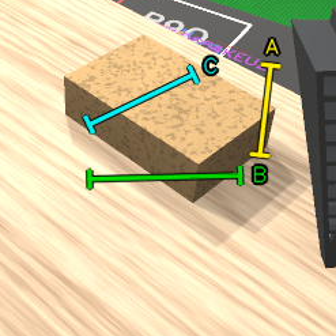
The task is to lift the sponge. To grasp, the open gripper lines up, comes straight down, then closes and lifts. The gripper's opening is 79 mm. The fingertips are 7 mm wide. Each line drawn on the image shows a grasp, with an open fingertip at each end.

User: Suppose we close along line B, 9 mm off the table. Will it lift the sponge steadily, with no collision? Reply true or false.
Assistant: false
